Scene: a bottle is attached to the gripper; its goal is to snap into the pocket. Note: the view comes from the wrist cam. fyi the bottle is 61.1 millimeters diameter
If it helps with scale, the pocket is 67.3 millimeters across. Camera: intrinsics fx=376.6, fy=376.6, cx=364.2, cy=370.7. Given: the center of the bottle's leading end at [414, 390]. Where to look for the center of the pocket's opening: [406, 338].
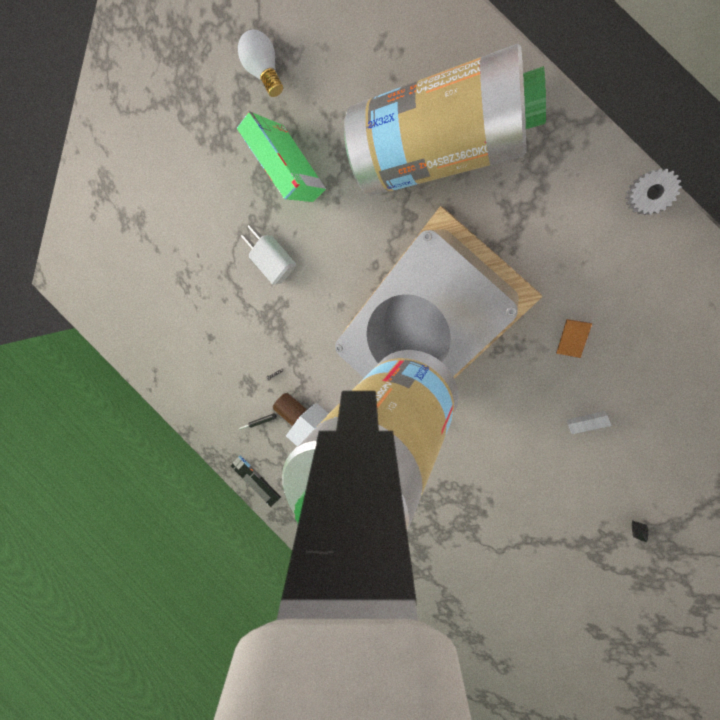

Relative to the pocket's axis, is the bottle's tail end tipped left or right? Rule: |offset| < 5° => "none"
none

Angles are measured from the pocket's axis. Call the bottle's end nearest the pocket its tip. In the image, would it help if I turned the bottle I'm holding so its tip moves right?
No

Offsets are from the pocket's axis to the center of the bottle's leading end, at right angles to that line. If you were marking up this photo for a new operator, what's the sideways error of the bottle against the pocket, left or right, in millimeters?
Right, 17.7 mm

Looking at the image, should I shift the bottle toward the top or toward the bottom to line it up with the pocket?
Shift it toward the top of the image.

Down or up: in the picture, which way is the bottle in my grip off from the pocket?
down

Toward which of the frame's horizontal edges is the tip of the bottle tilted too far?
Toward the top edge

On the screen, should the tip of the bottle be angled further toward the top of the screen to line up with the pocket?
No

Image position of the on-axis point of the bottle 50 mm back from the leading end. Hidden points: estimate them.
[389, 428]

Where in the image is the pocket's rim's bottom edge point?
[405, 378]

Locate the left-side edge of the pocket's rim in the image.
[366, 333]

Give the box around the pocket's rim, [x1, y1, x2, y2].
[366, 294, 450, 378]

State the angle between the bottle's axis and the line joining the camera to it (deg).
31°

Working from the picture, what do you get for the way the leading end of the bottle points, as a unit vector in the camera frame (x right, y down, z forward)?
[0.39, -0.38, 0.84]

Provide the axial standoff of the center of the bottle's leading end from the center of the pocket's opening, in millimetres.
42.2 mm

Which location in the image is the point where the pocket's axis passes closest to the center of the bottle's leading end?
[390, 354]
